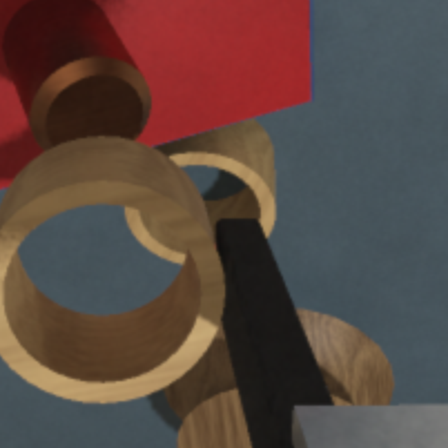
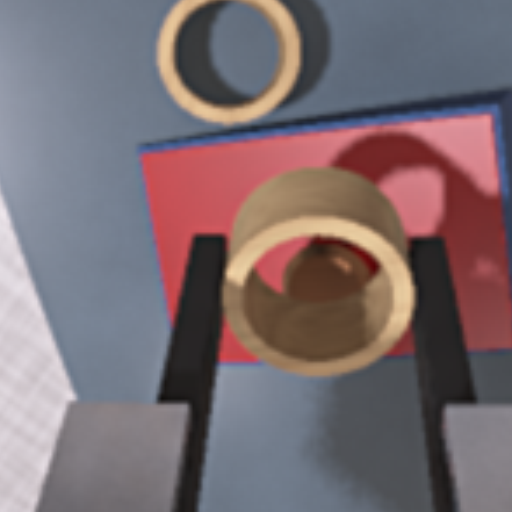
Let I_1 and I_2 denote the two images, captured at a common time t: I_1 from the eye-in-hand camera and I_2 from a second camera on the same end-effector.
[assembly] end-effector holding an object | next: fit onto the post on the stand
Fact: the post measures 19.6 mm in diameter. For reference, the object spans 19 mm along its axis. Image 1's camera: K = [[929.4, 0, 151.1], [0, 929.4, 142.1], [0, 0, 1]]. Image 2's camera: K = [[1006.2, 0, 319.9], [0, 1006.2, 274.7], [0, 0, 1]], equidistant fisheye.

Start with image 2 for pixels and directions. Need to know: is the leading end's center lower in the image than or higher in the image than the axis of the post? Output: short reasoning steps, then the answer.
Leading end at [318, 244], post at [324, 292]
Gap along the axis ≈ 12.6 mm
Pushed straight on, it lands at [335, 229]
Its miss has a component of 63.9 px up in the image
Scale that way ≈ 4.83 px/mm
Offset = 63.9 / 4.83 = 13.2 mm
Answer: Higher

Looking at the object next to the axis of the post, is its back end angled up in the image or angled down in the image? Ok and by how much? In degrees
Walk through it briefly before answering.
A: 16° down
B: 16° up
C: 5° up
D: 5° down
Leading end at [318, 244]
10 mm back along its center line: [318, 272]
If it were straight, that would be at [303, 257]
The difference has a component of 15.1 px down in the image
At about 5.44 px/mm, that's 15.1 / 5.44 = 2.8 mm
Its back end leans asin(2.8 / 10) = 16° that way, so its leading end points up in the image
Answer: A

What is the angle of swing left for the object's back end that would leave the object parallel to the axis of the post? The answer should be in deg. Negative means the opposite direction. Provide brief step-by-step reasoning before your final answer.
Leading end at [318, 244]
10 mm back along its center line: [318, 272]
If it were straight, that would be at [303, 257]
The difference has a component of 13.6 px right
At about 5.44 px/mm, that's 13.6 / 5.44 = 2.5 mm
Its back end leans asin(2.5 / 10) = 14° that way, so its leading end points left
Answer: 14

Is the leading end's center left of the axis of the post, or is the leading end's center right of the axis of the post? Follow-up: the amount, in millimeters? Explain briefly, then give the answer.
Leading end at [318, 244], post at [324, 292]
Gap along the axis ≈ 12.6 mm
Pushed straight on, it lands at [335, 229]
Its miss has a component of 10.6 px right
Scale that way ≈ 4.85 px/mm
Offset = 10.6 / 4.85 = 2.2 mm
Answer: 2.2 mm right
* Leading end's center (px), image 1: [102, 238]
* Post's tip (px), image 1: [95, 119]
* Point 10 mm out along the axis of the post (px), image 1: [112, 154]
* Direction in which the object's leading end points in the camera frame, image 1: [-0.05, -0.31, 0.95]
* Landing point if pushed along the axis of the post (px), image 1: [82, 189]
